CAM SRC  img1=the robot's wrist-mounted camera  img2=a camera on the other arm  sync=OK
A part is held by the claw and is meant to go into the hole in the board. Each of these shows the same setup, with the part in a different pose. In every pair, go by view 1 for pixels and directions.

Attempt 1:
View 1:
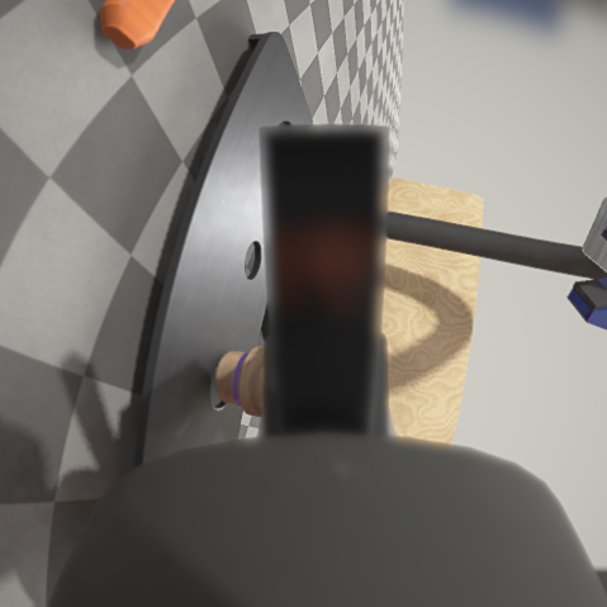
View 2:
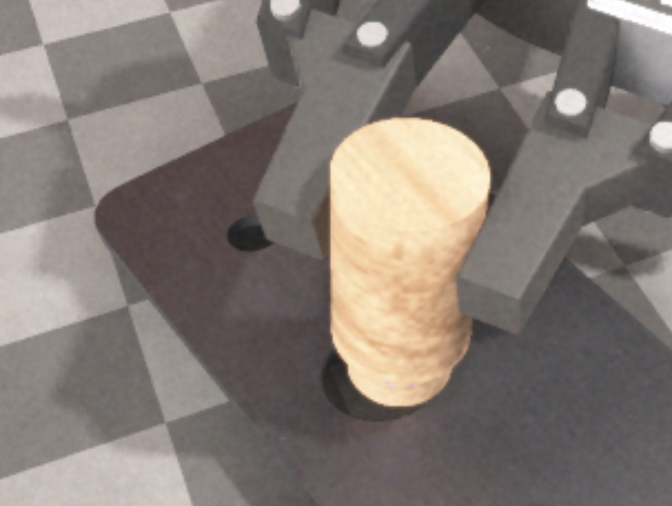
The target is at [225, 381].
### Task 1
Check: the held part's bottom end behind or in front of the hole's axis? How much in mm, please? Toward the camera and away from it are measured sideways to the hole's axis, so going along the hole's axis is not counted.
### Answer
In front, 2.6 mm
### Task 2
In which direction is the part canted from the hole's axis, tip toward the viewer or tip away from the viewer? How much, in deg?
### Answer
Away, 4 degrees
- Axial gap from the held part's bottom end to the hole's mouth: 1.8 mm

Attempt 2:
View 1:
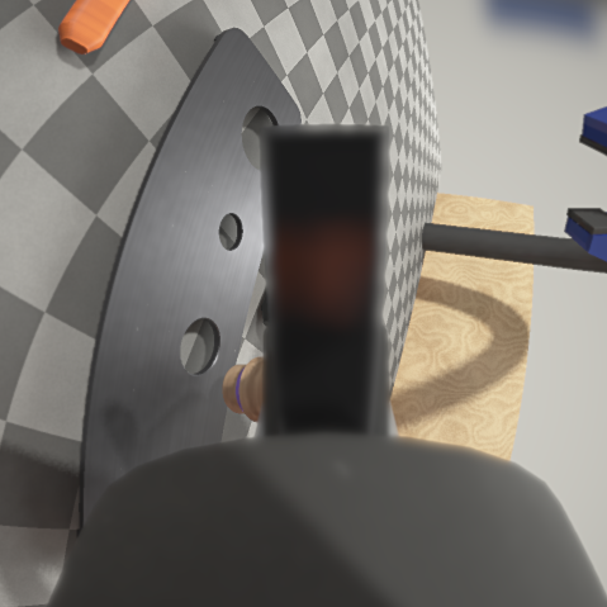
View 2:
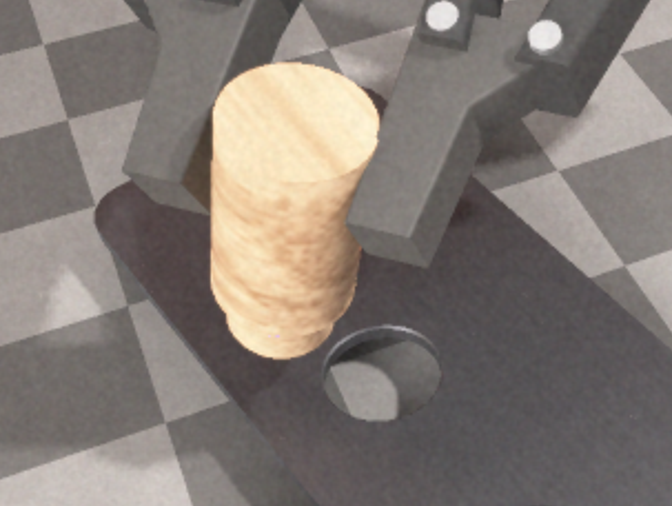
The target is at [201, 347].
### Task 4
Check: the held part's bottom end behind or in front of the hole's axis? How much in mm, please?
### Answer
Behind, 11.9 mm
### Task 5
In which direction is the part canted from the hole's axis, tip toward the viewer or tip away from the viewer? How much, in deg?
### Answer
Away, 7 degrees
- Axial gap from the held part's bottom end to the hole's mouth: 11.7 mm

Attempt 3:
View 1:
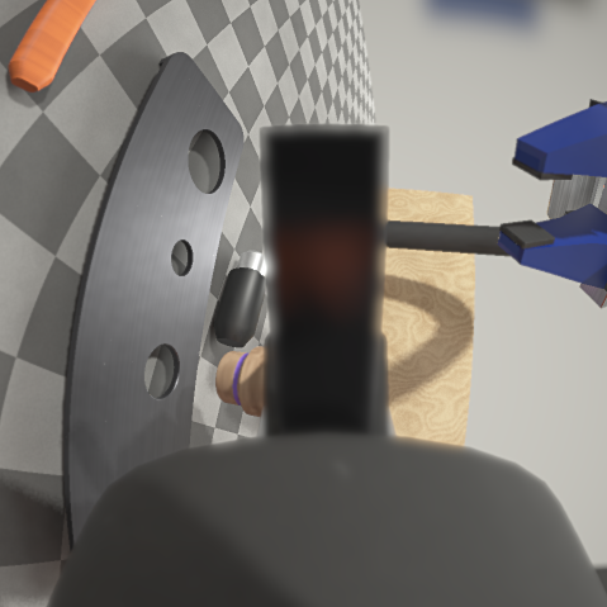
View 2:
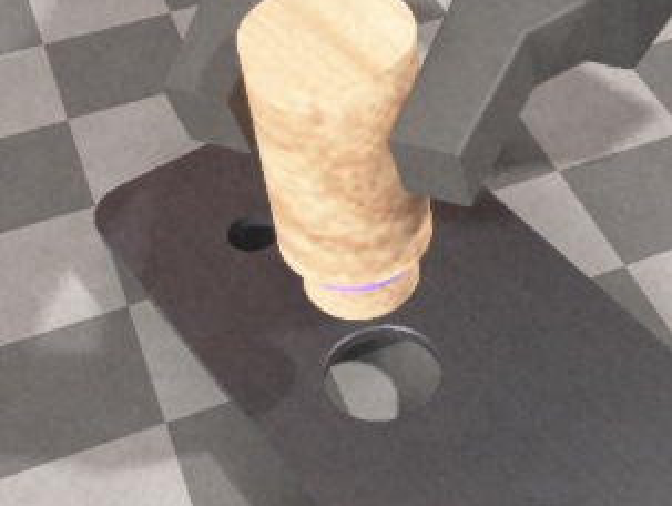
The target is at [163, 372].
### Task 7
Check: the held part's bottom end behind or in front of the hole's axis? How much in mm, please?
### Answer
Behind, 2.2 mm
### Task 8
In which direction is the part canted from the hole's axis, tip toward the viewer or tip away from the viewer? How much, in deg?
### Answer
0 degrees
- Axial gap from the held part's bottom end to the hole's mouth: 26.7 mm

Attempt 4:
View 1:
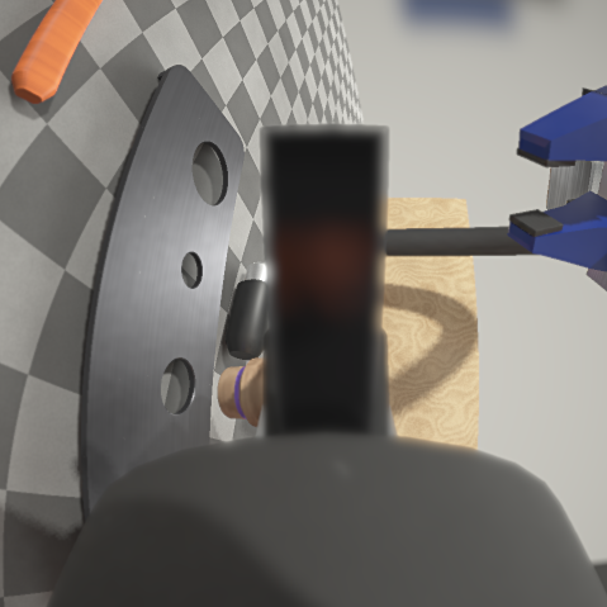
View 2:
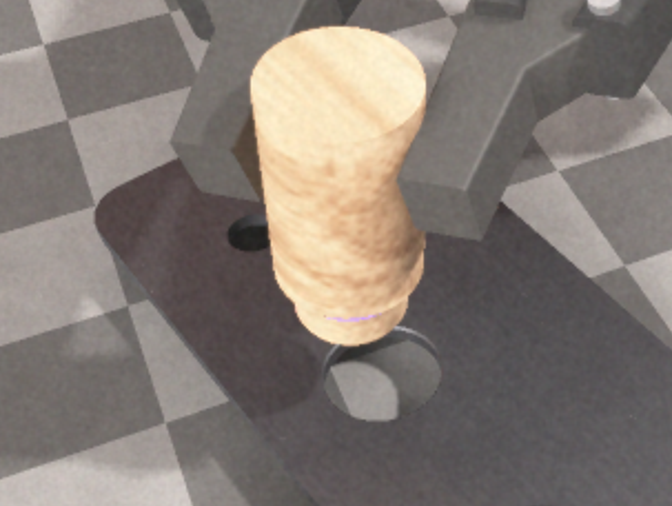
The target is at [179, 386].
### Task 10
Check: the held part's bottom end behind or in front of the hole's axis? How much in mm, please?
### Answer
Behind, 3.4 mm
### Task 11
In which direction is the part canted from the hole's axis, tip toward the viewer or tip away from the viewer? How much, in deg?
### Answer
Away, 1 degree
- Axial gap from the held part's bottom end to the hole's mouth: 19.6 mm
